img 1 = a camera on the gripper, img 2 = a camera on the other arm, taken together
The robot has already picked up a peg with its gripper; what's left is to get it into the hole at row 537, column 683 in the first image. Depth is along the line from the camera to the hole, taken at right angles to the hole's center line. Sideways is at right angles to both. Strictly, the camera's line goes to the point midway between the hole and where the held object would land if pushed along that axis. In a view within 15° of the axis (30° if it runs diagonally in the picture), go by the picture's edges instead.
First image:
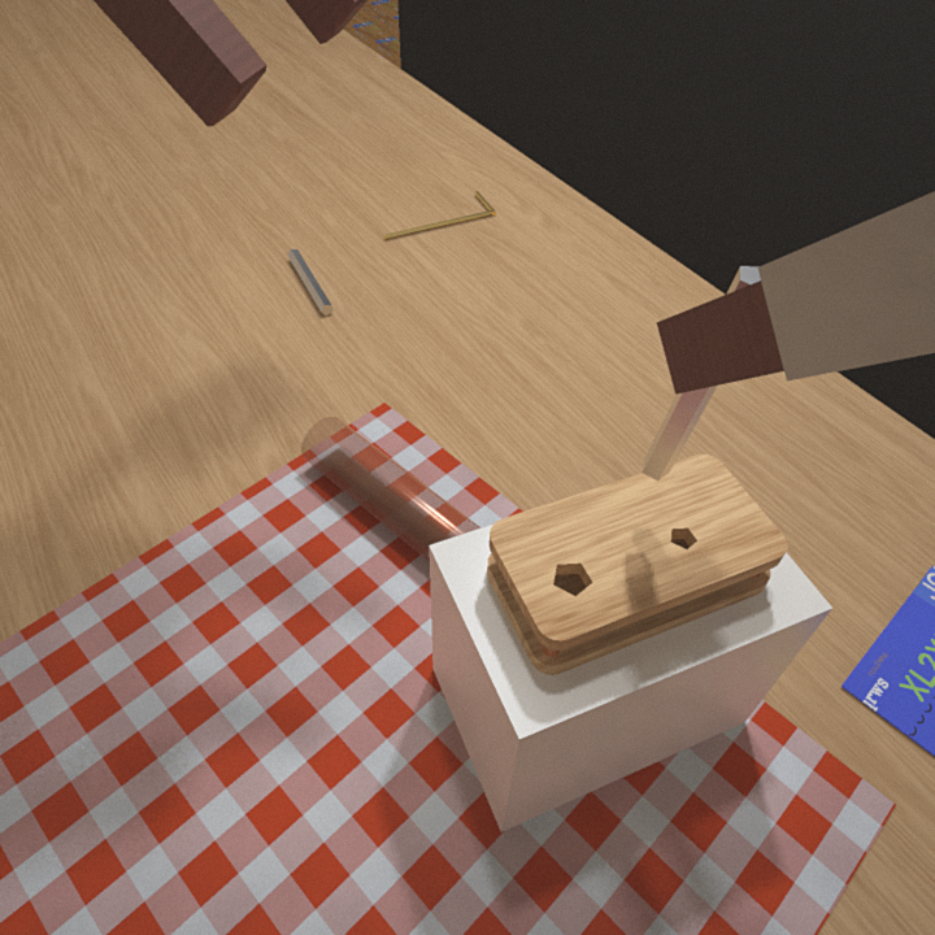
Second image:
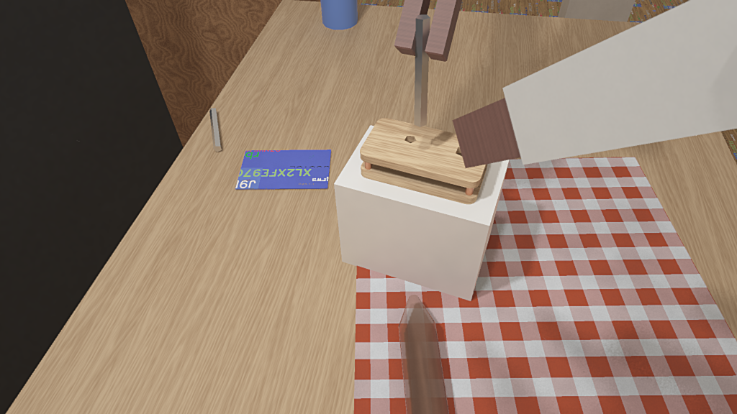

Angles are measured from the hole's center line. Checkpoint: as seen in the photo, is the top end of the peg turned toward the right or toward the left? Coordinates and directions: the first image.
right
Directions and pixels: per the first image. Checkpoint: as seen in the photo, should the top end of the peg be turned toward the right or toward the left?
left
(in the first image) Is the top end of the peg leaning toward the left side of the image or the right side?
Right side
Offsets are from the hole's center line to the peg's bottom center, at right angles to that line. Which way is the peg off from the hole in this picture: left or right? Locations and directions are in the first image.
left
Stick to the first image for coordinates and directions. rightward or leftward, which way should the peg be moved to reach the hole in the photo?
rightward
